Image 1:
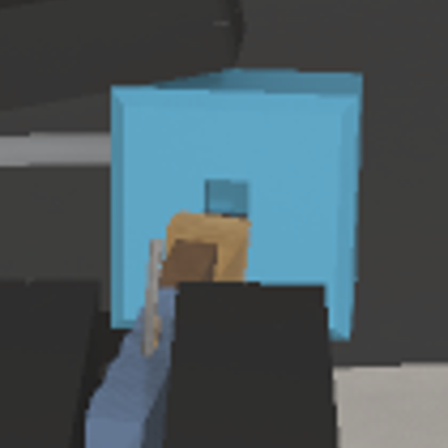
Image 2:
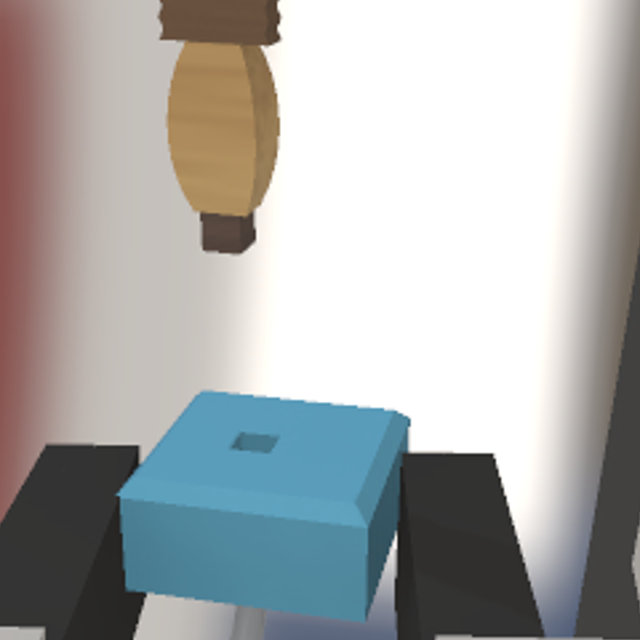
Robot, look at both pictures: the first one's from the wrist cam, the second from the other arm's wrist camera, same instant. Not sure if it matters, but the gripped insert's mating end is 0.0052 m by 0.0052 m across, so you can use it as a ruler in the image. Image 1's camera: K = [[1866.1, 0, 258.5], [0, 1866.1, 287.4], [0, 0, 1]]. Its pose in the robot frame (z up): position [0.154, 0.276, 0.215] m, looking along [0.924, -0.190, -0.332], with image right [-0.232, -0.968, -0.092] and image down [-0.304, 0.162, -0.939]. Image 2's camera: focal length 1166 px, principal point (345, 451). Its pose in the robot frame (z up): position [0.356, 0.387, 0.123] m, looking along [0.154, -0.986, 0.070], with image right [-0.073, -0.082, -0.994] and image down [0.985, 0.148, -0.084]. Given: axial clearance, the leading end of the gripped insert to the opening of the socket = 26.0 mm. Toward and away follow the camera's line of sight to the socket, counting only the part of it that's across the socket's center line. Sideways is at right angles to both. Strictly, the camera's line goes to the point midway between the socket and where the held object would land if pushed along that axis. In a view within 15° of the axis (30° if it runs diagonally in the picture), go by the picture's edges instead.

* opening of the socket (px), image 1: (226, 202)
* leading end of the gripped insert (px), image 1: (223, 234)
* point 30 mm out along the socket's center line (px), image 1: (197, 273)
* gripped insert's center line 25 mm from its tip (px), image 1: (190, 304)
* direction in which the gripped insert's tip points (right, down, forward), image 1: [0.11, -0.31, 0.94]
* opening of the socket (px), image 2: (255, 441)
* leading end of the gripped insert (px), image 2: (229, 246)
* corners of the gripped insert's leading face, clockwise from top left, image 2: (202, 251), (217, 238), (255, 242), (241, 255)
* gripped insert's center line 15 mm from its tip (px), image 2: (224, 127)
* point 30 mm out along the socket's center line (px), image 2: (249, 223)
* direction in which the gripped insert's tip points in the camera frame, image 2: [-0.01, 0.88, 0.48]
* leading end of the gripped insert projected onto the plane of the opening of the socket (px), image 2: (235, 430)
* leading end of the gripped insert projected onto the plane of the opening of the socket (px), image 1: (245, 176)
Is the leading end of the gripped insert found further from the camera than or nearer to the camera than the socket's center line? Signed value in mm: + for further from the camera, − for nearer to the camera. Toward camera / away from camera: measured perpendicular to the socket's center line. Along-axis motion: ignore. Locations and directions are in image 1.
-4
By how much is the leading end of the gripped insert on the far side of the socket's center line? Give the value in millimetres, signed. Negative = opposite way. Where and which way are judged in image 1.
-4
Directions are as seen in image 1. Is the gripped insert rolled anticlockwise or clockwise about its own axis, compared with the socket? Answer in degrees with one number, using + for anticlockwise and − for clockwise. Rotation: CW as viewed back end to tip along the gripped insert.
-4
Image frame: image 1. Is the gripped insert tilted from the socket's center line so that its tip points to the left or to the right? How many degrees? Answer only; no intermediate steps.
1° right
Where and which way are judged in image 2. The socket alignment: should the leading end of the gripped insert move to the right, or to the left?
right
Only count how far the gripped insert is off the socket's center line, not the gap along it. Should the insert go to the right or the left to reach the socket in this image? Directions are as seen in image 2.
The right
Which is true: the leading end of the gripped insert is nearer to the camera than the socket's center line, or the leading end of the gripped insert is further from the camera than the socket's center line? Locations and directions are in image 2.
further
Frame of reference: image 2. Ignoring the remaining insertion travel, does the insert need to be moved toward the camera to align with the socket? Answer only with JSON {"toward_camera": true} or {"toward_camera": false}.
{"toward_camera": true}
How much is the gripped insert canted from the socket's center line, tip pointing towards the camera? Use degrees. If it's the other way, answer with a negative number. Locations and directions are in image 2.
-1
